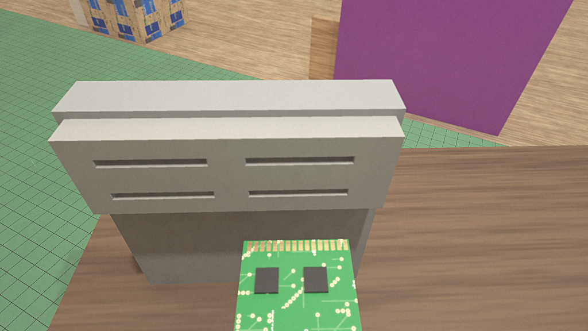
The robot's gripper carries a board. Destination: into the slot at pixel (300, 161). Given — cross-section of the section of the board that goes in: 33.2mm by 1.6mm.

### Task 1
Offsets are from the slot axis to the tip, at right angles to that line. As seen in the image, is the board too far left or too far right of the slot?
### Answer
Too far left
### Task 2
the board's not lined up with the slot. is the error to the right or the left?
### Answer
to the left
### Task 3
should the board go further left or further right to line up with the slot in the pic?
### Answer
further right
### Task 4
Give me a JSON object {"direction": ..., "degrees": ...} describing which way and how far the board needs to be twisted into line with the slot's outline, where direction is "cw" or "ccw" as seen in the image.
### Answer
{"direction": "cw", "degrees": 2}
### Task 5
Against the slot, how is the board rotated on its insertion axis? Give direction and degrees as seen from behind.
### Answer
Anticlockwise 2°
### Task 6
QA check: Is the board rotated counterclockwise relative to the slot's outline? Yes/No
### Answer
Yes
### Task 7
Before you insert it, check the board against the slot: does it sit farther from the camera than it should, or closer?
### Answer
Farther
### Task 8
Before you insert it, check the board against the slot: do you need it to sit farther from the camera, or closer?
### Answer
Closer
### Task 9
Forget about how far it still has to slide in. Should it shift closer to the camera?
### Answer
Yes
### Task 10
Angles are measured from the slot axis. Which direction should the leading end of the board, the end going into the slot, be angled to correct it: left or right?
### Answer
left
